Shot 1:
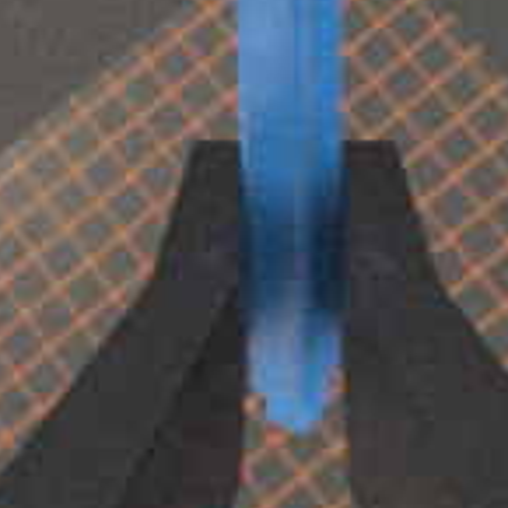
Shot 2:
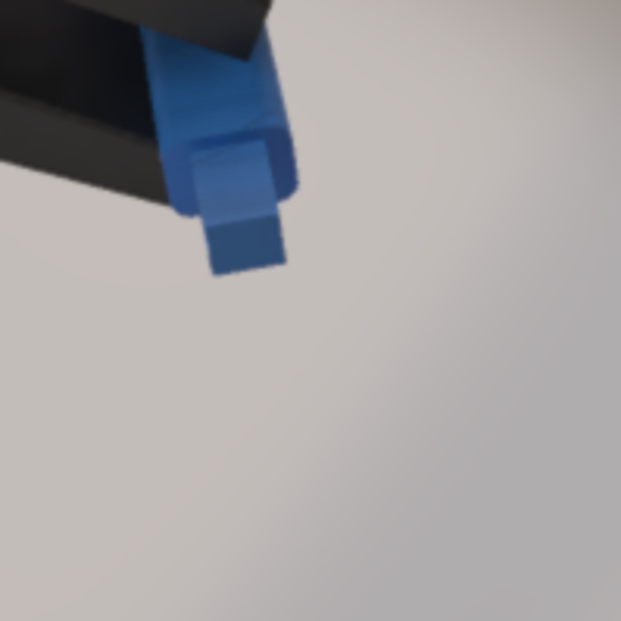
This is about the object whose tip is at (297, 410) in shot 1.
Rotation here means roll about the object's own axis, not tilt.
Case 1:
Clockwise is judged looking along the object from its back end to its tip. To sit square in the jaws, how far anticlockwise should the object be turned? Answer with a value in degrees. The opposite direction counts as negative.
+25
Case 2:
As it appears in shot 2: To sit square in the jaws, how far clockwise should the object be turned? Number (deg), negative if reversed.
+25
